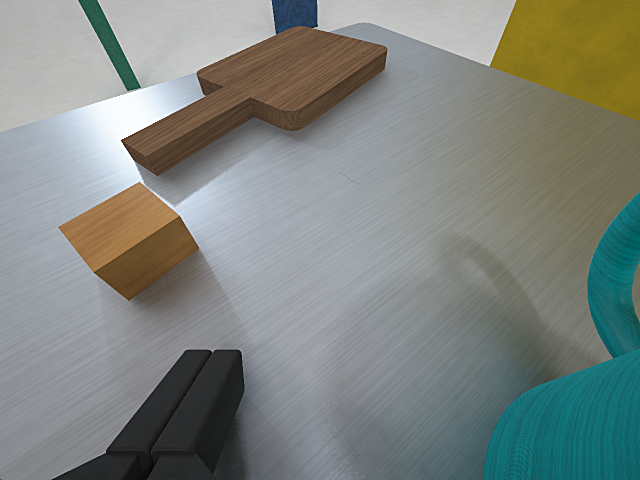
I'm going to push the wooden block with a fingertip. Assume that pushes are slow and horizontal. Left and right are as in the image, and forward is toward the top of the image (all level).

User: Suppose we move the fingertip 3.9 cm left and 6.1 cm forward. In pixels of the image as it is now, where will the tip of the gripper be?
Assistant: (160, 231)

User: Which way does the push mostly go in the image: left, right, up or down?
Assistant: up

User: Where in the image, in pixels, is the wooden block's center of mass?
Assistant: (134, 238)

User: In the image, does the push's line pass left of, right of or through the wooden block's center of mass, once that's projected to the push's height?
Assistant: Right of it

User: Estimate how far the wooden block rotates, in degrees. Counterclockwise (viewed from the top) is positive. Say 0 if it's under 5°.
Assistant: 34

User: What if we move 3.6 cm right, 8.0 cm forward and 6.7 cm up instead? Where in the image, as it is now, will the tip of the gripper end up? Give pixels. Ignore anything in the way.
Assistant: (316, 47)
